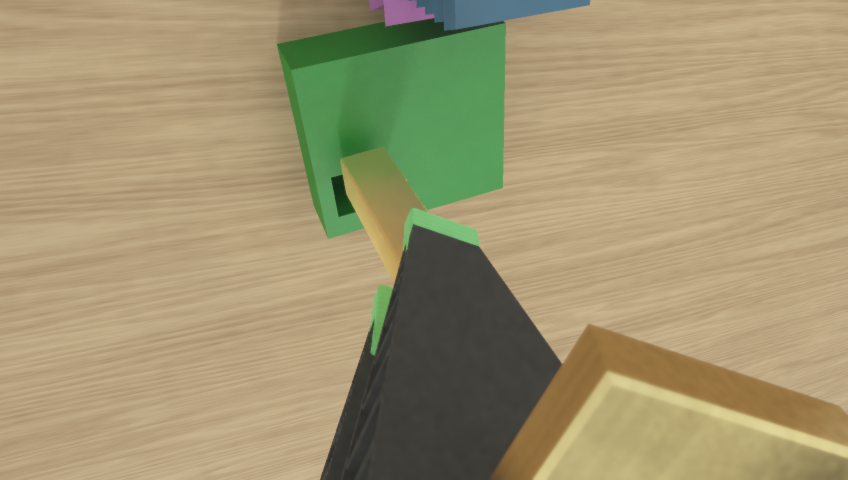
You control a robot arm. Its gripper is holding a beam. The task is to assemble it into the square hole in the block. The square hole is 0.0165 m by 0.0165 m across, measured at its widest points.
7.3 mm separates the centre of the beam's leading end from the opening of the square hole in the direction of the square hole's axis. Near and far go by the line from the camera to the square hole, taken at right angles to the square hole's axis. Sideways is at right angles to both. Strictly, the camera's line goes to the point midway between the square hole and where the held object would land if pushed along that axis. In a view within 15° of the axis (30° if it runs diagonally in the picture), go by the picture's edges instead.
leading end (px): (365, 171)
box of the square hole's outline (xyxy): [330, 165, 383, 217]
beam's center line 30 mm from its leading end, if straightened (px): (396, 223)

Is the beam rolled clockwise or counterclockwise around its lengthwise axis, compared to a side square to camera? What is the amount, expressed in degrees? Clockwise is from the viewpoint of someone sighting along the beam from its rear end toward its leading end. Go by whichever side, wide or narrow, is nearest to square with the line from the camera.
clockwise, 18 degrees
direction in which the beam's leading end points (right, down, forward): [-0.38, -0.61, 0.70]

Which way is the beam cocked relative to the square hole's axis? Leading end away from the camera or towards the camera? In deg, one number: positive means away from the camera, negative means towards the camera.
-3

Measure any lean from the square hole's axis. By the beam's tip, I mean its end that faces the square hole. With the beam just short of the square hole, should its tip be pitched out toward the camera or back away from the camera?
Back away from the camera
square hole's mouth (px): (357, 191)

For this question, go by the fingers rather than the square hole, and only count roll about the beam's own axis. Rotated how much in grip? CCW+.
+28°

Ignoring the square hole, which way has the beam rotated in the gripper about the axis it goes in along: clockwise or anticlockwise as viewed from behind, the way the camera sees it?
anticlockwise
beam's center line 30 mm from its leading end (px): (398, 226)

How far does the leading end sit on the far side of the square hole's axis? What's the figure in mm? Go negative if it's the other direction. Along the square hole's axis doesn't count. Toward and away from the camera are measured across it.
-10.7

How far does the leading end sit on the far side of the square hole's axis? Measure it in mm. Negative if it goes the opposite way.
-10.7
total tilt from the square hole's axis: 3 degrees
